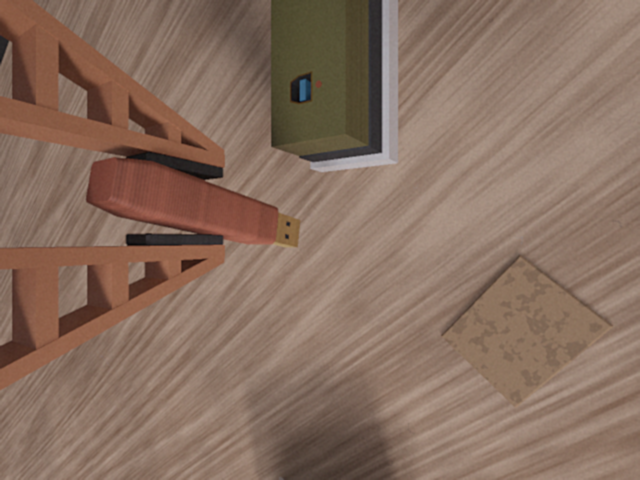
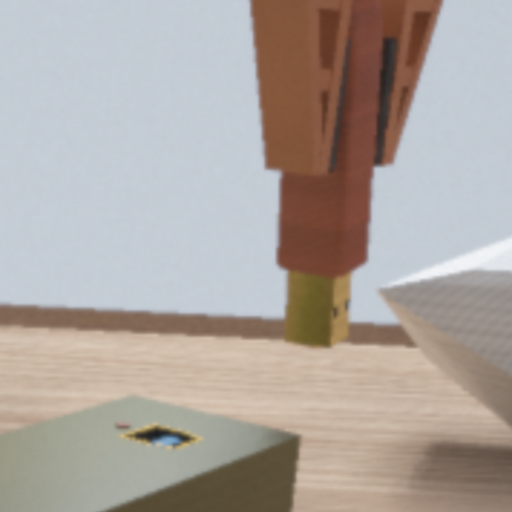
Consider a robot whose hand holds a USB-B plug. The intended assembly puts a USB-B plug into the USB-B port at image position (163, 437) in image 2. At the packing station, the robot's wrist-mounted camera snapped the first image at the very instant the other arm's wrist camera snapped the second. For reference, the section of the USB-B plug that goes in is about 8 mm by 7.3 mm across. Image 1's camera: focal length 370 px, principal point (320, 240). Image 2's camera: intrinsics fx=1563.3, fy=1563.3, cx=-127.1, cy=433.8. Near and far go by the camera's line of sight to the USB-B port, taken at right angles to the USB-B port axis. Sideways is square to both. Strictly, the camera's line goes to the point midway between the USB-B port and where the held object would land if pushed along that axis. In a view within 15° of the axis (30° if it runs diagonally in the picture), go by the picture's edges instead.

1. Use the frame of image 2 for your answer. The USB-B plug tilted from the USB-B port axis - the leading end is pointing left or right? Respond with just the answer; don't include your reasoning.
Right

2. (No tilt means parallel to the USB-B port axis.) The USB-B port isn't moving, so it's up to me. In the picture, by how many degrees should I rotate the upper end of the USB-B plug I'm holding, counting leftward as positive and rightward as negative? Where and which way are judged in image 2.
-3.9°

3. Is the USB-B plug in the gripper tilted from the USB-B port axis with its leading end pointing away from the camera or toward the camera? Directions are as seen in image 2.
Away

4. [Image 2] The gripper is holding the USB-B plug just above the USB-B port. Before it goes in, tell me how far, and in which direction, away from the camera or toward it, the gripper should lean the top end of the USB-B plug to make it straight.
8.2 degrees, away from the camera

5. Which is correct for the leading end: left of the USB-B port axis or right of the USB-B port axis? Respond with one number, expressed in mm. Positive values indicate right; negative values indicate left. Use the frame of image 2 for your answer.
20.2

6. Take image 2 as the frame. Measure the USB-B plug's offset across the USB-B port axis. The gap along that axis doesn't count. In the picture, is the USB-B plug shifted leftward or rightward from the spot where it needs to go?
It's shifted rightward.

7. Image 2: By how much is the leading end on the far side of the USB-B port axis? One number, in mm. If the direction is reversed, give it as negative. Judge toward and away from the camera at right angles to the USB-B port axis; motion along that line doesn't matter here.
40.1

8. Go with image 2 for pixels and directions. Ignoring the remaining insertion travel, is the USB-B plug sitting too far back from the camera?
Yes.

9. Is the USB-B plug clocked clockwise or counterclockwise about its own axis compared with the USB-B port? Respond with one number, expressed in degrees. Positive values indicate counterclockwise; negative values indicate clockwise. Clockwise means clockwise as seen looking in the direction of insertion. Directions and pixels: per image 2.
0.0

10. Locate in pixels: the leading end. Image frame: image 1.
(289, 233)

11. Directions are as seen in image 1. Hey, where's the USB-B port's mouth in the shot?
(301, 89)

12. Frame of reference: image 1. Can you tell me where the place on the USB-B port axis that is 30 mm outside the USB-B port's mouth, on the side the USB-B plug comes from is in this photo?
(228, 46)

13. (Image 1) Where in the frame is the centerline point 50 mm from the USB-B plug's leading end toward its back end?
(121, 186)

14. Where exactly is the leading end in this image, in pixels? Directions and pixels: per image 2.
(317, 339)

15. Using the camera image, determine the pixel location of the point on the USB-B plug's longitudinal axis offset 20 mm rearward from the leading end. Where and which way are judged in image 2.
(324, 215)

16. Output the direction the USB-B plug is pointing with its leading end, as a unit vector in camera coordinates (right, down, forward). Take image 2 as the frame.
[0.06, 0.92, 0.40]

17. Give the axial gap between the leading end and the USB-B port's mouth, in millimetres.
7.1 mm

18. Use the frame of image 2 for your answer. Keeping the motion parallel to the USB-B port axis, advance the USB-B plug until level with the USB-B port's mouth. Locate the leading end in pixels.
(312, 383)

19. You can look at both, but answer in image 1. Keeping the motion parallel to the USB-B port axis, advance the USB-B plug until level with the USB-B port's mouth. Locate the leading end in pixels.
(303, 234)
